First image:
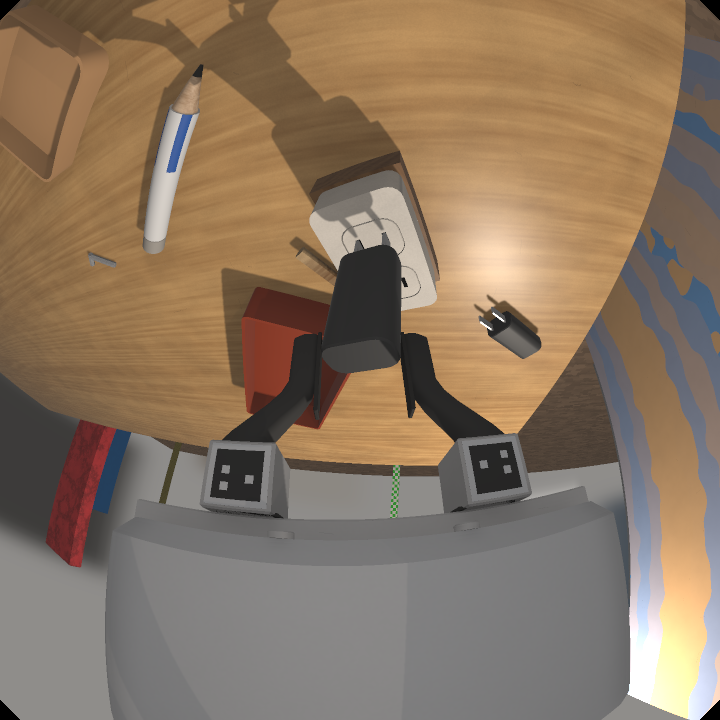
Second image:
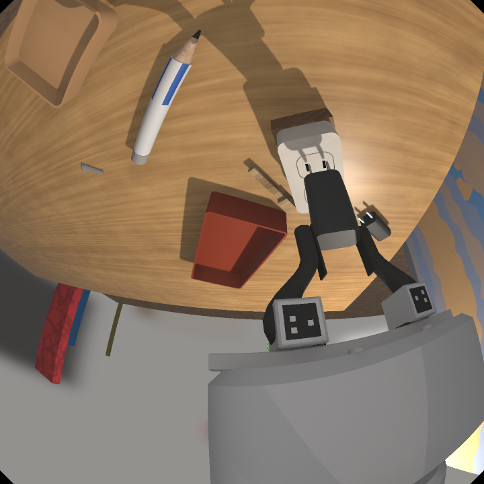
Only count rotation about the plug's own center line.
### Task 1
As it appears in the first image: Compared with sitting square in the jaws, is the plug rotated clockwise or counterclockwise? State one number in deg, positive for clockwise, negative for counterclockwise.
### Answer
-25
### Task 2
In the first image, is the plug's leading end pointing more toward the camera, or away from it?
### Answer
away
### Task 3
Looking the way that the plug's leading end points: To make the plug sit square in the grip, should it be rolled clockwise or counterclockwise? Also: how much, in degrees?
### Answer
25° clockwise
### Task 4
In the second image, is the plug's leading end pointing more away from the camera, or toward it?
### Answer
away
